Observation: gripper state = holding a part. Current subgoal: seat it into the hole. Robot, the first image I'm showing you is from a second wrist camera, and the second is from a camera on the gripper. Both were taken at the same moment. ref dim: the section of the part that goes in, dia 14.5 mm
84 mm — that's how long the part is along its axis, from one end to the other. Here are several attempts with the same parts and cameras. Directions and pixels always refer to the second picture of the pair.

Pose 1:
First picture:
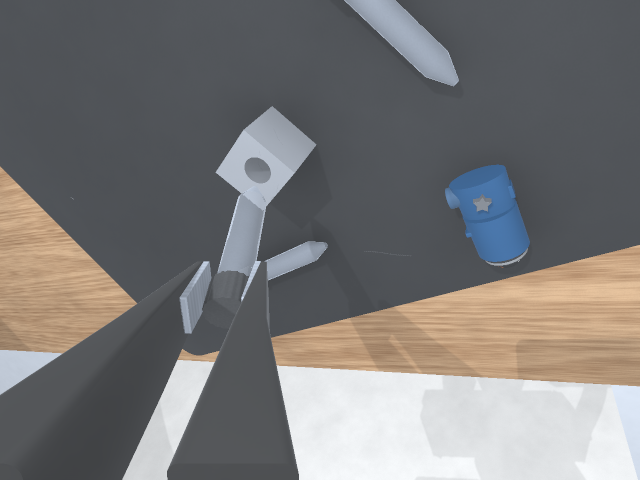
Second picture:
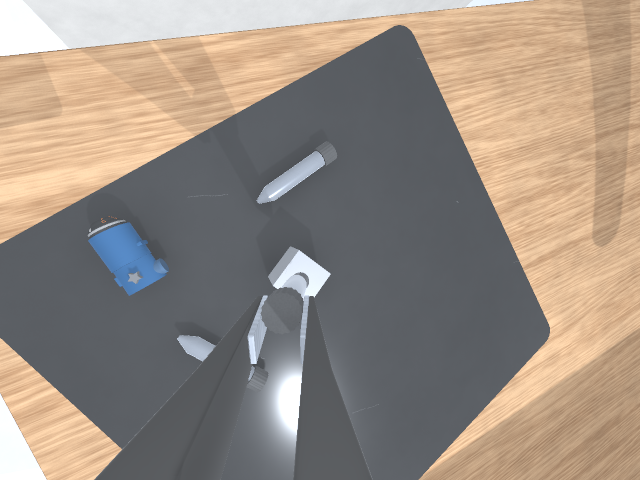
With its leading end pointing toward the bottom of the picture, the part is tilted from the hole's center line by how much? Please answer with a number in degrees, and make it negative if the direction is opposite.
3
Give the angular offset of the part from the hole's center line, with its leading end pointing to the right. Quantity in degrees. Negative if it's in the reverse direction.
17
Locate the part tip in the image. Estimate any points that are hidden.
(298, 282)

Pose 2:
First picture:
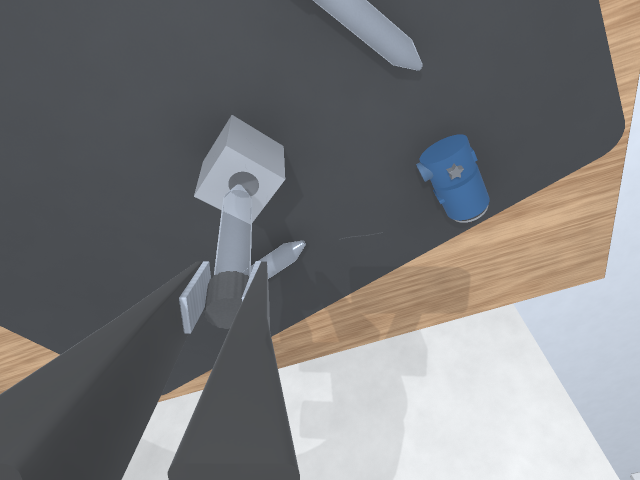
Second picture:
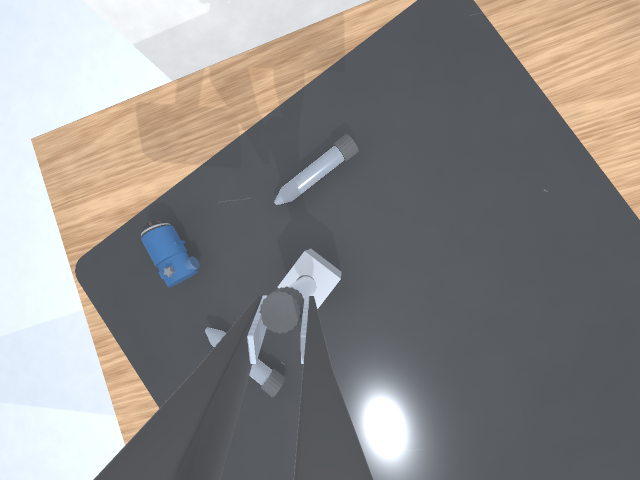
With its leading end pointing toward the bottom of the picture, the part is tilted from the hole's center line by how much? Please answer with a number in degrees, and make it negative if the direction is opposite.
2
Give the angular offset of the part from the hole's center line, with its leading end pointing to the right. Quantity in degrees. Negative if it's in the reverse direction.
1
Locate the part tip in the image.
(308, 284)

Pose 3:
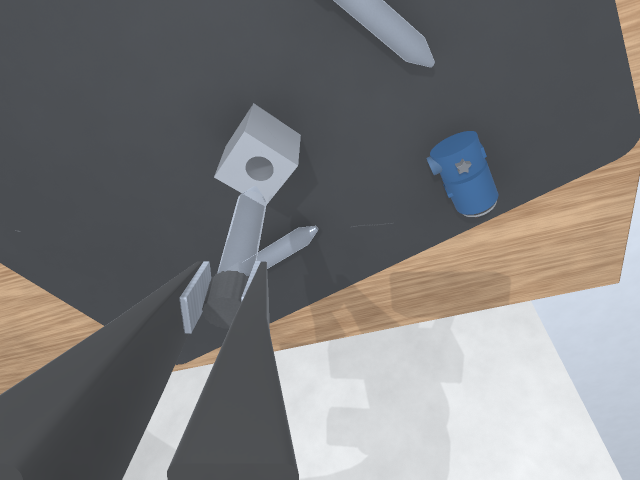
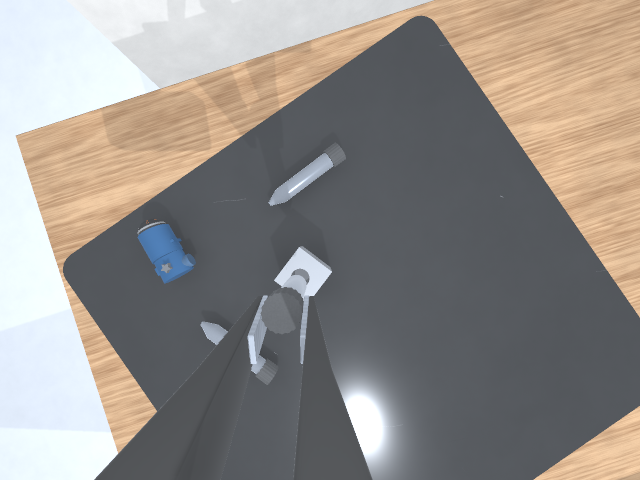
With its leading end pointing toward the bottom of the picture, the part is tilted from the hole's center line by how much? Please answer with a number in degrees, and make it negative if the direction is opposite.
0
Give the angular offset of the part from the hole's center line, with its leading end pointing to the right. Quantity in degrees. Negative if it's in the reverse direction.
0
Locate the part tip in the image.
(298, 282)

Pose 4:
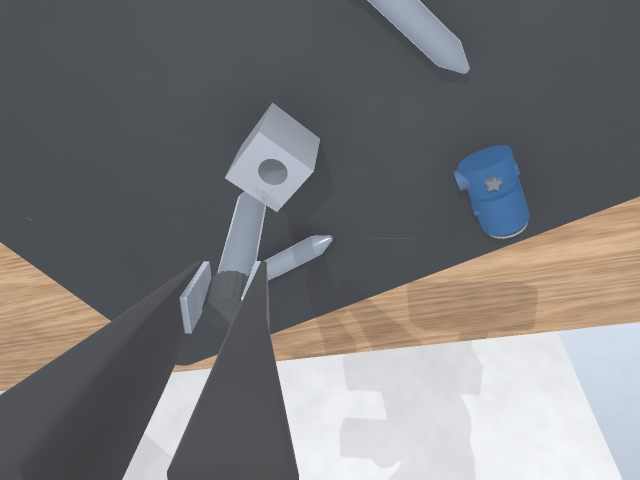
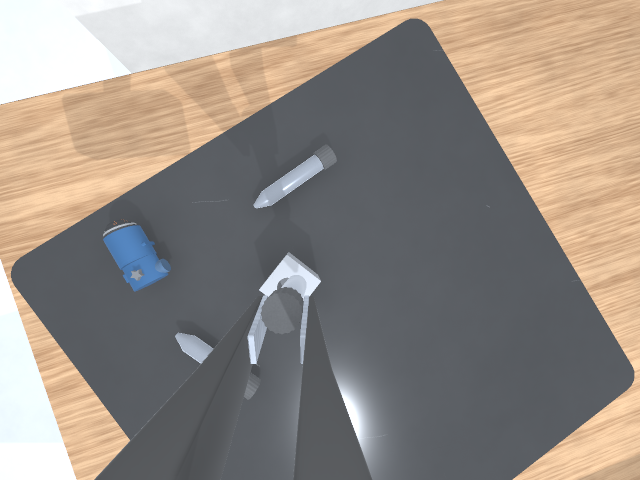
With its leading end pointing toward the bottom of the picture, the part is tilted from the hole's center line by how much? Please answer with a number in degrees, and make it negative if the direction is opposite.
1
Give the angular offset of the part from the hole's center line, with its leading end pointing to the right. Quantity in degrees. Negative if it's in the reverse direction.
5
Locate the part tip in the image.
(298, 282)

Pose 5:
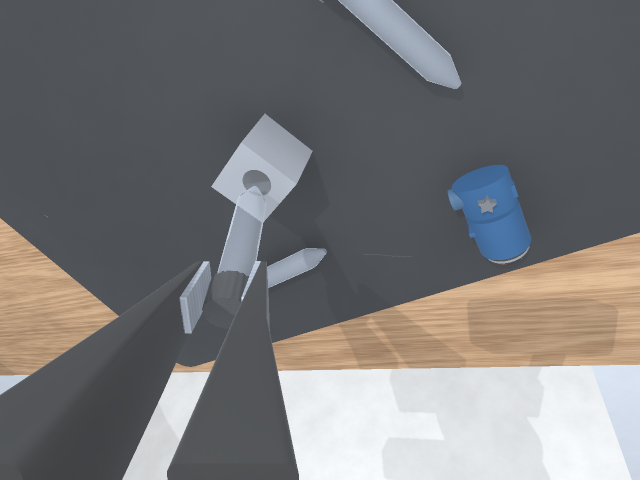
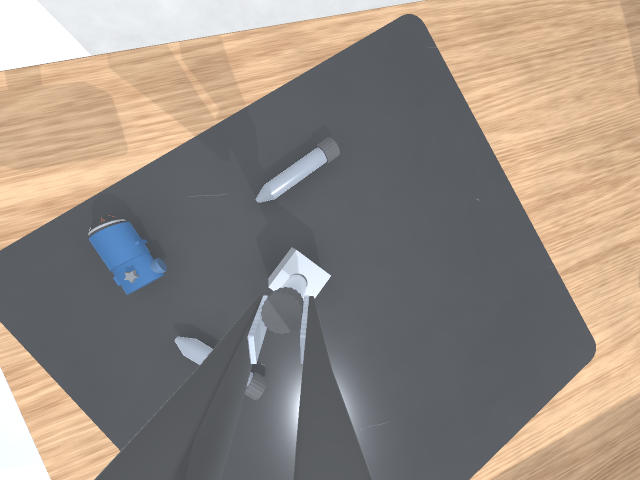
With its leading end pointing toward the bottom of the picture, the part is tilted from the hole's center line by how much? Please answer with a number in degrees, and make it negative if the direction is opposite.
2
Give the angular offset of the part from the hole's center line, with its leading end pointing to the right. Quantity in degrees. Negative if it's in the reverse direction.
11
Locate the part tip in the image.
(298, 282)
